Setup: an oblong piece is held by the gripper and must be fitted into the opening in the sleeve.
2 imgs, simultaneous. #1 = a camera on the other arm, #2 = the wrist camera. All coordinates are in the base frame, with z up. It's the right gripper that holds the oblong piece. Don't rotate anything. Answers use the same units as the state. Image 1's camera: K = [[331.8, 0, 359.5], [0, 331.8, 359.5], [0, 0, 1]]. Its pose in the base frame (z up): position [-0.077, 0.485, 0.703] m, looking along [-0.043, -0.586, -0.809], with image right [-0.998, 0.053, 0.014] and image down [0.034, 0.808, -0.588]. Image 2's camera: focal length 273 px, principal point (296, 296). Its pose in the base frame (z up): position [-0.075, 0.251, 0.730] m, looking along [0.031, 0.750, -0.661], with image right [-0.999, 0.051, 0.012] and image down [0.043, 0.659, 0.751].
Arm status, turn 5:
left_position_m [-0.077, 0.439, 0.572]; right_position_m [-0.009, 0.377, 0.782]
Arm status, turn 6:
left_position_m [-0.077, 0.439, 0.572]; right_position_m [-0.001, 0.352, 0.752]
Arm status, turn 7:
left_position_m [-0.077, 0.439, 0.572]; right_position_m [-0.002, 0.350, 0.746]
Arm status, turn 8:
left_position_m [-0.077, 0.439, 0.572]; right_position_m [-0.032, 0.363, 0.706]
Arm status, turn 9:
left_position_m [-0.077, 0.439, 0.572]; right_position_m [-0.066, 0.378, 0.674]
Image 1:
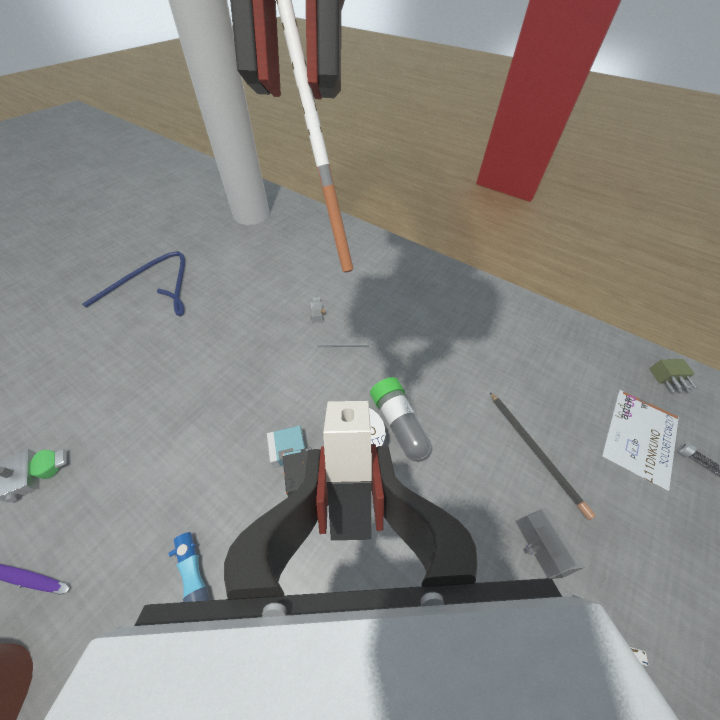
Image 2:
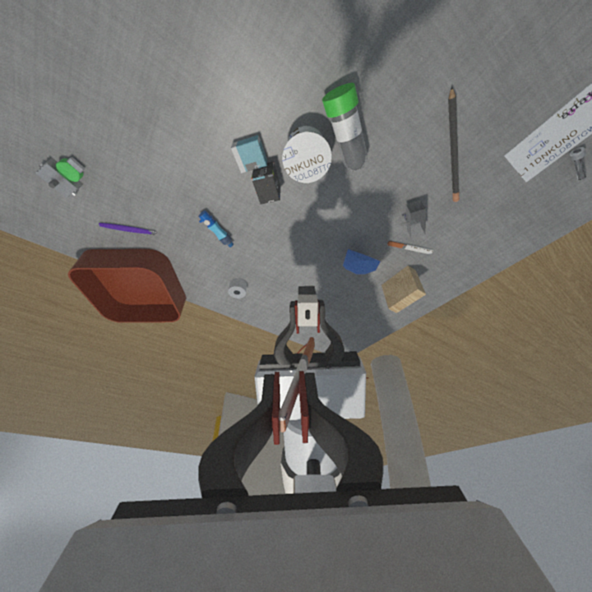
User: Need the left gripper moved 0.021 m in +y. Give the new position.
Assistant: [-0.077, 0.460, 0.572]
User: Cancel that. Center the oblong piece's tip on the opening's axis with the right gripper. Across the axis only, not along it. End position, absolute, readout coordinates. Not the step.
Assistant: [-0.064, 0.379, 0.674]
